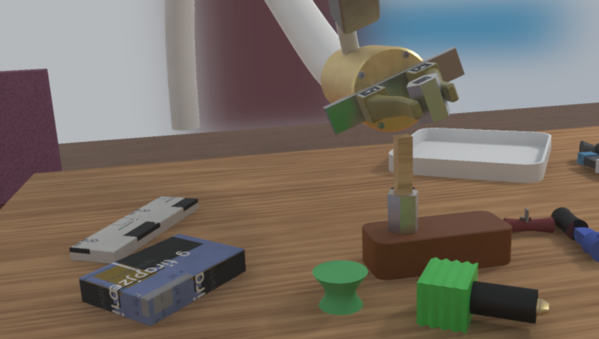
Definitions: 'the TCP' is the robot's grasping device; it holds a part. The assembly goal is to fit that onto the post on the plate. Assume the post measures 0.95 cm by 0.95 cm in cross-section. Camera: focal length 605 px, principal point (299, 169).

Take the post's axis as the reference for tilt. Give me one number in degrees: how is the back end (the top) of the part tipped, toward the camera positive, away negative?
+7°
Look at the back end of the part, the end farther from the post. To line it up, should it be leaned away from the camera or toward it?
Away
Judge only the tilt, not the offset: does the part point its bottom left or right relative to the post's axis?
right
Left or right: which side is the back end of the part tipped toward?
Left
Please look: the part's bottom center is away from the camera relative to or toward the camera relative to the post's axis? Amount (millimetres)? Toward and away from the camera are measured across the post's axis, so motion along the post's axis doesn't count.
Unclear from this view: probably between 6 mm toward and 7 mm away. I'd look again from closer, or from another side.
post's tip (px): (402, 135)
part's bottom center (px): (435, 118)
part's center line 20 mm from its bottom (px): (424, 87)
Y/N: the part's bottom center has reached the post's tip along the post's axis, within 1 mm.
no
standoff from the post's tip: 11 mm
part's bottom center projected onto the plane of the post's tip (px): (435, 136)
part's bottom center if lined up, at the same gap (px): (402, 117)
